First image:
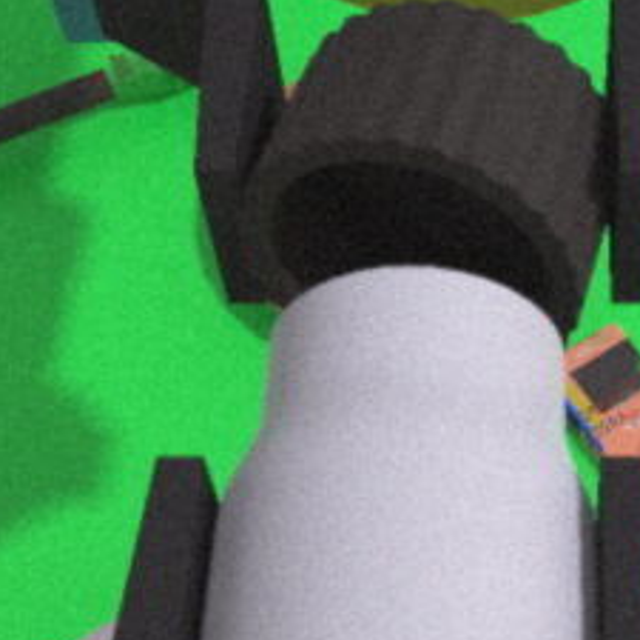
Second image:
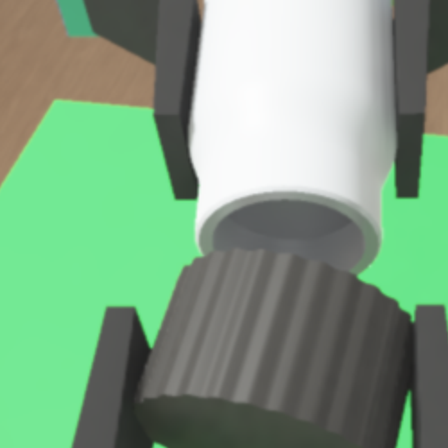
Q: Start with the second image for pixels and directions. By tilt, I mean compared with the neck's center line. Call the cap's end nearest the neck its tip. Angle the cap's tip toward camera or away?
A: away
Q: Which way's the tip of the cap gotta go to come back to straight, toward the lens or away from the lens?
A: Away
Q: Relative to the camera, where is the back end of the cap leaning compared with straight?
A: Away from the camera
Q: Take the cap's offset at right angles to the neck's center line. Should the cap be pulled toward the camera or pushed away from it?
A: pulled
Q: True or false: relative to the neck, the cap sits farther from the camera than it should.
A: True
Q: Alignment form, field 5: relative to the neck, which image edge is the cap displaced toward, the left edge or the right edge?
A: Right edge
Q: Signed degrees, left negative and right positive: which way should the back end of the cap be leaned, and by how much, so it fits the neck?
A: +13°
